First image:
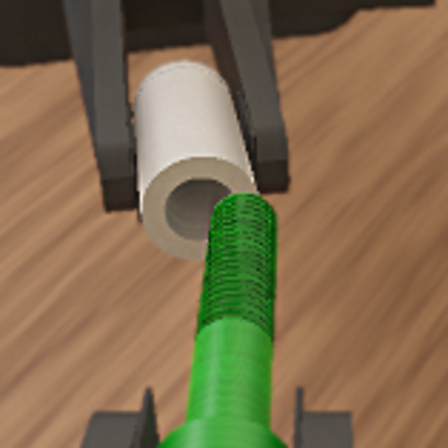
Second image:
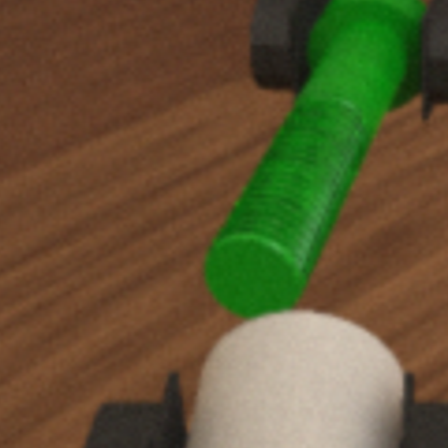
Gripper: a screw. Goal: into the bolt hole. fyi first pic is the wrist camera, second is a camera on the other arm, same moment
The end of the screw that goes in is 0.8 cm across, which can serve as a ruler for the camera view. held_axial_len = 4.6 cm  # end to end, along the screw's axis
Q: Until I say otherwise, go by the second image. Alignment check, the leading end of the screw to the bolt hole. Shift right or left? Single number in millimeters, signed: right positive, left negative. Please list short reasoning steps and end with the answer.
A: Tip at (251, 280), bolt hole at (303, 396)
Gap along the axis ≈ 9.7 mm
Pushed straight in, it lands at (235, 359)
Its miss has a component of 73.0 px left
Scale that way ≈ 14.27 px/mm
Offset = 73.0 / 14.27 = 5.1 mm
So: +5.1
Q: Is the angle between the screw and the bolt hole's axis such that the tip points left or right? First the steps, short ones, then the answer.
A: Tip at (251, 280)
30 mm back along its center line: (343, 104)
If it were straight, that would be at (289, 95)
The difference has a component of 54.5 px right
At about 10.84 px/mm, that's 54.5 / 10.84 = 5.0 mm
Its rear end leans asin(5.0 / 30) = 10° that way, so its tip points left
So: Left
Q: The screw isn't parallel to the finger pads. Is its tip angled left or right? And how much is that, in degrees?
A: Right, 2°
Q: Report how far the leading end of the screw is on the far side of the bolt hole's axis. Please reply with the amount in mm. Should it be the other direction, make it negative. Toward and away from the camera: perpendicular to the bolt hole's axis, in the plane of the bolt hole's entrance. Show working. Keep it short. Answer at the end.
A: The second image: tip at (251, 280), bolt hole at (303, 396)
The first image: tip at (244, 220), bolt hole at (200, 209)
Let g be the gap along the axis, d the offset away from the second image's camera, and s the offset to the right in the second image
s ≈ -5.1 mm
In the second image it looks 8.1 mm out along the axis: 0.64 g - 0.77 d - 0.03 s = 8.1
In the first image it looks 2.1 mm out along the axis: 0.49 g + 0.87 d + 0.11 s = 2.1
Solving: g = 9.6 mm, d = -2.3 mm
So: -2.3
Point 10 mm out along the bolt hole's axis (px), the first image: (207, 251)
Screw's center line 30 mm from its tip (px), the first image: (230, 389)
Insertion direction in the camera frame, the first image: [-0.19, -0.64, 0.75]
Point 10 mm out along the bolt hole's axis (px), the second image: (314, 313)
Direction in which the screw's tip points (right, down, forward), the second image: [-0.16, 0.61, -0.78]
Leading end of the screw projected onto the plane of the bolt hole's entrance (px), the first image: (235, 182)
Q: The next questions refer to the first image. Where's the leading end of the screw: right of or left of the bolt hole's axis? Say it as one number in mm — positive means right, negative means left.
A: +4.9
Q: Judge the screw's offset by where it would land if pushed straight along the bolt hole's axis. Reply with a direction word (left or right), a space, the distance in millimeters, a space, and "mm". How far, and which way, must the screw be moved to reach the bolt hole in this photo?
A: left 4.9 mm
